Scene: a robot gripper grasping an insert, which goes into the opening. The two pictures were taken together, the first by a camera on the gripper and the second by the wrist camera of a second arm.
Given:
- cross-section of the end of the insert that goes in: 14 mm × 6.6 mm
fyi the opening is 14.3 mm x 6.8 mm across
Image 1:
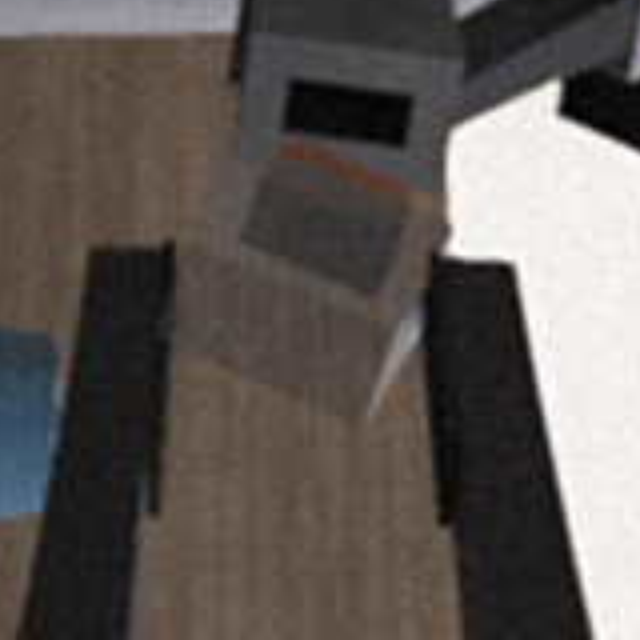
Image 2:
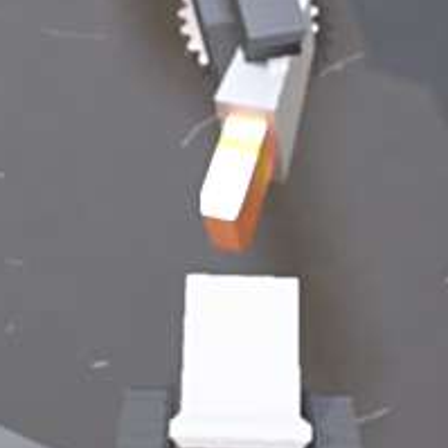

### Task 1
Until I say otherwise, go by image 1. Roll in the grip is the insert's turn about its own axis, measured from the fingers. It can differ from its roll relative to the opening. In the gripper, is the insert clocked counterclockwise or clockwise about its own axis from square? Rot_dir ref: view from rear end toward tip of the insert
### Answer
clockwise
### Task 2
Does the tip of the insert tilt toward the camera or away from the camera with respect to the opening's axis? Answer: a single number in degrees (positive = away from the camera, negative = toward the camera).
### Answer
+17
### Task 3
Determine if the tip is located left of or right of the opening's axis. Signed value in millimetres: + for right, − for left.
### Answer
-0.6
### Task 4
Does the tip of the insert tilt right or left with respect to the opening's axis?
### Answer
right
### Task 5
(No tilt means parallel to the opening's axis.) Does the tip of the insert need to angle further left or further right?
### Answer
Further left
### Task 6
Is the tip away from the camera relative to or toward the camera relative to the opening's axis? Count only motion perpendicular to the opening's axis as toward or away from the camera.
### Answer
away
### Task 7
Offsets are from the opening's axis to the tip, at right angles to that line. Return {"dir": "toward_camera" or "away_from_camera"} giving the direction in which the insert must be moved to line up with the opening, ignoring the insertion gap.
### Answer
{"dir": "toward_camera"}
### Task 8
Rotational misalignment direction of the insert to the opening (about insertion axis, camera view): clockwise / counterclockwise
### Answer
clockwise
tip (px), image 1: (344, 184)
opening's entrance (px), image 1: (347, 113)
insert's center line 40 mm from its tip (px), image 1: (291, 298)
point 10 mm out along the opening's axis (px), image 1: (349, 158)
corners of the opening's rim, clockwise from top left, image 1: (288, 76), (415, 94), (406, 149), (280, 131)
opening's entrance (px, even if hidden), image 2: (239, 294)
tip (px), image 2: (222, 232)
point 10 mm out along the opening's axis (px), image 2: (240, 234)
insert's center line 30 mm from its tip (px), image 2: (268, 91)
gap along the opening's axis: 10.2 mm
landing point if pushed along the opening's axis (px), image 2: (220, 294)
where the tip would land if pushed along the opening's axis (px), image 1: (342, 136)
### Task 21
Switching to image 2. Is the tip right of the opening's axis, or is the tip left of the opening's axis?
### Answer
left
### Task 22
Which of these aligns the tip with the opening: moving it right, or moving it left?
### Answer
right
